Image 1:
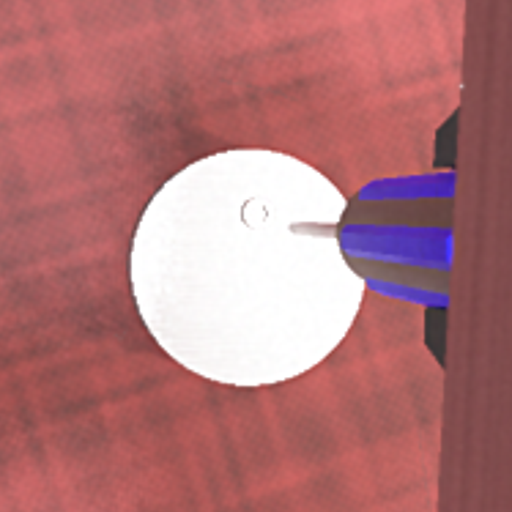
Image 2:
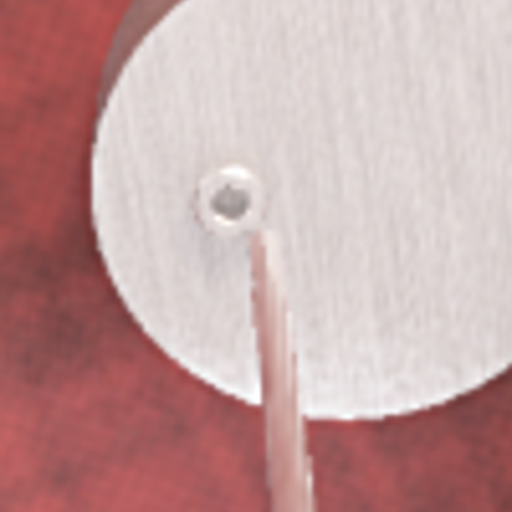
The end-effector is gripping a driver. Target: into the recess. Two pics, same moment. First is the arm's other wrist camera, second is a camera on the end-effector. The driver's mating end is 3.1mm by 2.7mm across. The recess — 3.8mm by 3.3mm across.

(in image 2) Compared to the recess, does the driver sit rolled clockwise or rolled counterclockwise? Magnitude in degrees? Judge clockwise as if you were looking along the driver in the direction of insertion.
Hard to tell from this view: somewhere between 18° clockwise and 23° counterclockwise. A closer look or another angle would help.
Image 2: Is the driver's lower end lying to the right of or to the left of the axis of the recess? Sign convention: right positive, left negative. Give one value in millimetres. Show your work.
Tip at x=264, y=242, recess at x=230, y=205
Gap along the axis ≈ 17.7 mm
Pushed straight in, it lands at x=257, y=166
Its miss has a component of 29.5 px right
Scale that way ≈ 10.51 px/mm
Offset = 29.5 / 10.51 = 2.8 mm
Answer: +2.8
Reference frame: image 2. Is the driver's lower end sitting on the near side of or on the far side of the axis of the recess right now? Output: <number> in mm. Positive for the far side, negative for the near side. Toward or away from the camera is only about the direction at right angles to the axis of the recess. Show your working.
Tip at x=264, y=242, recess at x=230, y=205
Gap along the axis ≈ 17.7 mm
Pushed straight in, it lands at x=257, y=166
Its miss has a component of 36.9 px to the near side
Scale that way ≈ 9.68 px/mm
Offset = 36.9 / 9.68 = 3.8 mm
Answer: -3.8
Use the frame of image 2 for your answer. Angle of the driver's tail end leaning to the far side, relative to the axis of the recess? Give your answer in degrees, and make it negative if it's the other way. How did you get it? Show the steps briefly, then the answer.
Tip at x=264, y=242
30 mm back along its center line: x=282, y=412
If it were straight, that would be at x=278, y=403
The difference has a component of 9.7 px to the far side
At about 11.59 px/mm, that's 9.7 / 11.59 = 0.8 mm
Its tail end leans asin(0.8 / 30) = 2° that way, so its tip points to the near side
Answer: +2
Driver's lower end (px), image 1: x=293, y=227
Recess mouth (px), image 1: x=259, y=213
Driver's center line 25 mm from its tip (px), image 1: x=317, y=229
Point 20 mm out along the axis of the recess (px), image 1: x=277, y=212
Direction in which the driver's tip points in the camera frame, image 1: [-0.21, -0.06, 0.98]
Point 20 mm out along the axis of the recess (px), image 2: x=235, y=295
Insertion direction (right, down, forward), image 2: [0.02, -0.36, 0.93]
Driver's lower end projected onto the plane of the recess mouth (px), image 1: x=276, y=227
